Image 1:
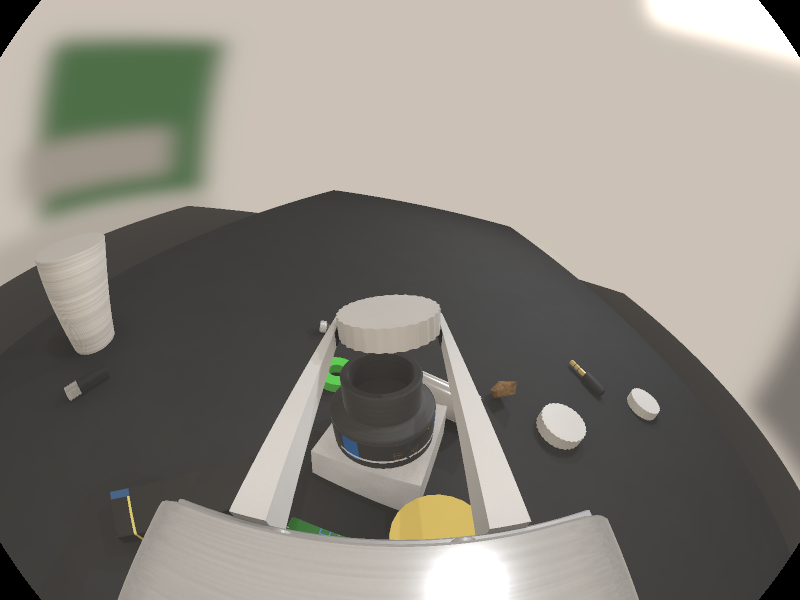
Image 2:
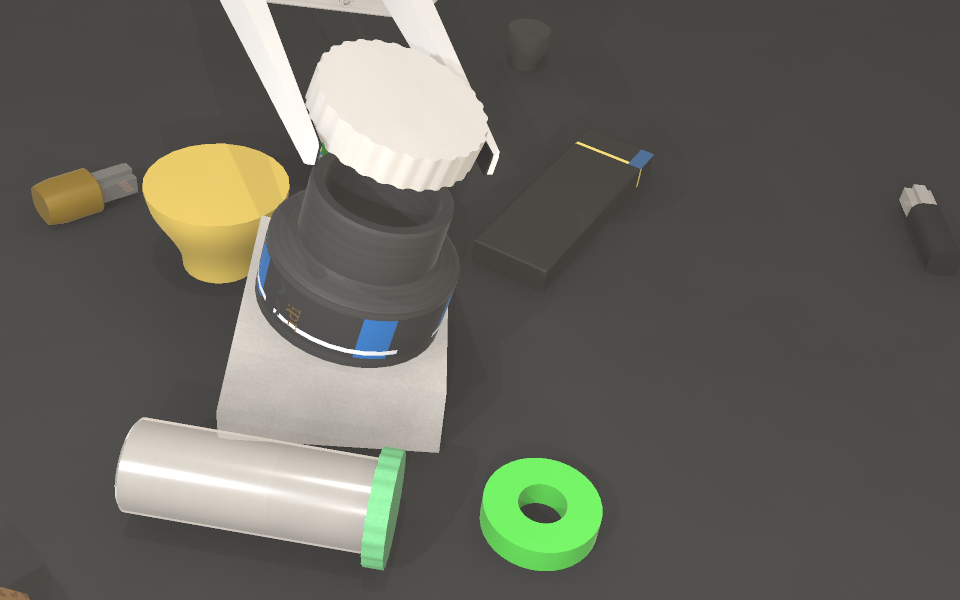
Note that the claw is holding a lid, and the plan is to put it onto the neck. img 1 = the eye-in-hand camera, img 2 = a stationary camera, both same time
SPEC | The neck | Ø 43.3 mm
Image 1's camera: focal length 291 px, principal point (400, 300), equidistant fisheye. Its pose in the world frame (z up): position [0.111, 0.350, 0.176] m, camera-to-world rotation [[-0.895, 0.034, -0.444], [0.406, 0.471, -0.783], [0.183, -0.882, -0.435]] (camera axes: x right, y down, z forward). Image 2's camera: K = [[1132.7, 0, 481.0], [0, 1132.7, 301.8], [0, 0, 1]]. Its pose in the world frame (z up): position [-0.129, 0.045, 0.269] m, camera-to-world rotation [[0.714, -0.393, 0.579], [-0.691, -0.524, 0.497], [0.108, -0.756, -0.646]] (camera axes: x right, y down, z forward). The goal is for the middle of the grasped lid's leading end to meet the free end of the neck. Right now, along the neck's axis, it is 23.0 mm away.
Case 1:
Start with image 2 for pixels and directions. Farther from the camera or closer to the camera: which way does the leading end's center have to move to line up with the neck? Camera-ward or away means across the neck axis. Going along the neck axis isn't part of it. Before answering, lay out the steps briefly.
Image 2: leading end at (391, 128), neck at (384, 188)
Image 1: leading end at (389, 330), neck at (381, 371)
Let g be the gap along the axis, d the offset away from image 2's camera, and s the offset to the right in image 2
s ≈ -3.1 mm
In image 2 it looks 16.4 mm out along the axis: 0.82 g + 0.57 d = 16.4
In image 1 it looks 19.8 mm out along the axis: 0.8 g - 0.52 d + 0.3 s = 19.8
Solving: g = 23.1 mm, d = -4.4 mm
Final answer: Farther
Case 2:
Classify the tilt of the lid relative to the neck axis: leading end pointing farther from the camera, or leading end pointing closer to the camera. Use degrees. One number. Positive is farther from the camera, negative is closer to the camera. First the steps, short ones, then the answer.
If it were straight, the lid would be seen about 58° from end-on
It's seen about 55° from end-on
Its rear end leans 58 - 55 = 3° closer to the camera, so its leading end points farther from the camera
Final answer: 3
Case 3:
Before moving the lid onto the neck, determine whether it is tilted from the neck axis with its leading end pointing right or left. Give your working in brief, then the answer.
Leading end at (391, 128)
10 mm back along its center line: (403, 100)
If it were straight, that would be at (400, 97)
The difference has a component of 3.9 px right
At about 3.71 px/mm, that's 3.9 / 3.71 = 1.1 mm
Its rear end leans asin(1.1 / 10) = 6° that way, so its leading end points left
Final answer: Left
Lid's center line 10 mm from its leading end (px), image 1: (387, 311)
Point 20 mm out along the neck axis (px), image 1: (379, 338)
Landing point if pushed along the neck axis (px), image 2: (371, 193)
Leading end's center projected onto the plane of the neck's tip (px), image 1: (390, 368)
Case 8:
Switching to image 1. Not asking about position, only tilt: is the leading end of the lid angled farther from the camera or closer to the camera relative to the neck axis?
Closer
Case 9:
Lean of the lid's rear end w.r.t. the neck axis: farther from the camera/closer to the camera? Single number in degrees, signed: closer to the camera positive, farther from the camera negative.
-6
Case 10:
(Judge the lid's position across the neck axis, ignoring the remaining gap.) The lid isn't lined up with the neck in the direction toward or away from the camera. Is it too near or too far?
Too far
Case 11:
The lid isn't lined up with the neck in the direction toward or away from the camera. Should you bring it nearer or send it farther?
Nearer
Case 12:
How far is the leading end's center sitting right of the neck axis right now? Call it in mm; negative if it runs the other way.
4.9
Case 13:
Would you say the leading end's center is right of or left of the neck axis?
Right
